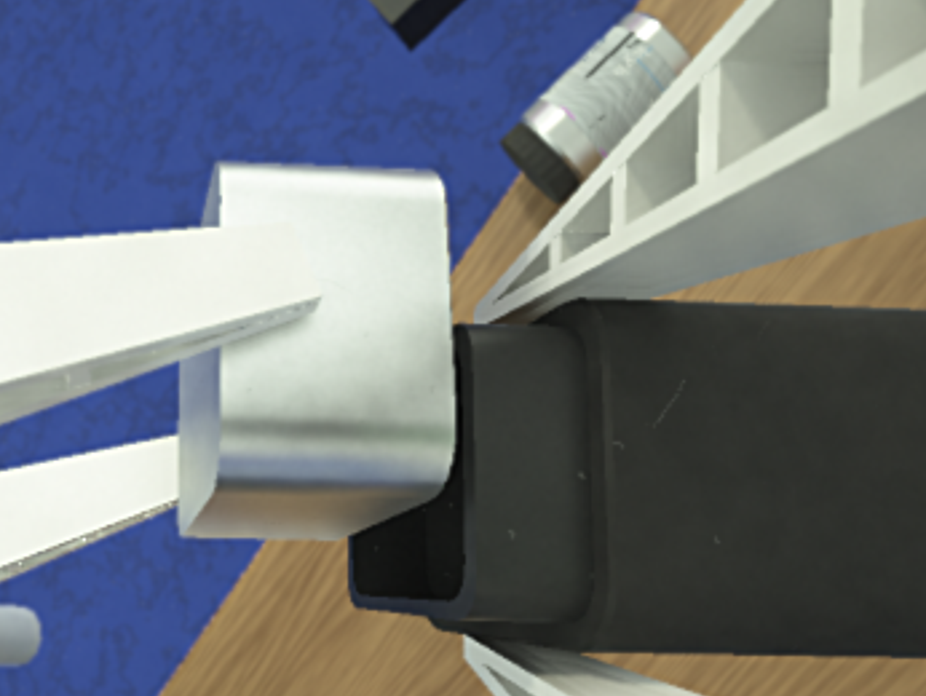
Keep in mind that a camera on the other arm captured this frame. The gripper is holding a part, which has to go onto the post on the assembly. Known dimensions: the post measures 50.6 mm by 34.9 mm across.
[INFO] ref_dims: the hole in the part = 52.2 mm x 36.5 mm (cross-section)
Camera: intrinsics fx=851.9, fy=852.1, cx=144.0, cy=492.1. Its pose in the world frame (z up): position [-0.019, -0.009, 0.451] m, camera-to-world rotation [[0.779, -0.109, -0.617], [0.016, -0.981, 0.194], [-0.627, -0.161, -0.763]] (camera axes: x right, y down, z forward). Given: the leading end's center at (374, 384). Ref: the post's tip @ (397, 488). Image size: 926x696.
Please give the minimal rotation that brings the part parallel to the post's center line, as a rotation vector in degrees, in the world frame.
[0, 0, 0]

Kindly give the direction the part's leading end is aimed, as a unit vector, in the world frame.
[0.75, 0.00, -0.66]

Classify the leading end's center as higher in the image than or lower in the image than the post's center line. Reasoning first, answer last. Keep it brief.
Leading end at (374, 384), post at (397, 488)
Gap along the axis ≈ 2.9 mm
Pushed straight on, it lands at (394, 384)
Its miss has a component of 103.4 px toward the top of the picture
Scale that way ≈ 7.07 px/mm
Offset = 103.4 / 7.07 = 14.6 mm
So: higher

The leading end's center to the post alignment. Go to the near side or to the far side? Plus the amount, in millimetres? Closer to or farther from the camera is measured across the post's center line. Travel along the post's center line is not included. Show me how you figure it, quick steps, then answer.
Leading end at (374, 384), post at (397, 488)
Gap along the axis ≈ 2.9 mm
Pushed straight on, it lands at (394, 384)
Its miss has a component of 8.2 px to the far side
Scale that way ≈ 2.35 px/mm
Offset = 8.2 / 2.35 = 3.5 mm
So: 3.5 mm to the near side

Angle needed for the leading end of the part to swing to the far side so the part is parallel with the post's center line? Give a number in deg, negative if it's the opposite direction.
0

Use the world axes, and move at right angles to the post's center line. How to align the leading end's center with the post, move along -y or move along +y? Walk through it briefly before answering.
Move toward the bottom of the picture ≈ 14.6 mm, along [-0.18, -0.96, -0.20]
Move to the far side ≈ -3.5 mm, along [-0.64, 0.27, -0.72]
y: 14.6 × -0.96 + -3.5 × 0.27 = -15.0 mm
So: -y

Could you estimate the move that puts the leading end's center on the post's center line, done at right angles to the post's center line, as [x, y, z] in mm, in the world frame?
[-0.3, -15.0, -0.4]

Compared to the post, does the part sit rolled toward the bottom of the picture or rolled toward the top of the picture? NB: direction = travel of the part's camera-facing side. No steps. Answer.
up

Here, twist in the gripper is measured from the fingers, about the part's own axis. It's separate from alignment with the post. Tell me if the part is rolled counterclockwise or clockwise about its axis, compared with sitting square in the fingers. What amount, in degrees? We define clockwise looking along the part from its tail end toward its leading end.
7 deg clockwise

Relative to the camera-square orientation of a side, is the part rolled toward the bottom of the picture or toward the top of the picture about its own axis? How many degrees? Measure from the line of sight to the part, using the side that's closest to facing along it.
18 deg up
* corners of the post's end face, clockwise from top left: (346, 403), (471, 311), (477, 623), (347, 607)
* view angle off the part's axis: 73 deg
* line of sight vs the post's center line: 71 deg
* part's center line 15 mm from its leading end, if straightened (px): (270, 381)
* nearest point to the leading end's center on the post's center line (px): (377, 487)
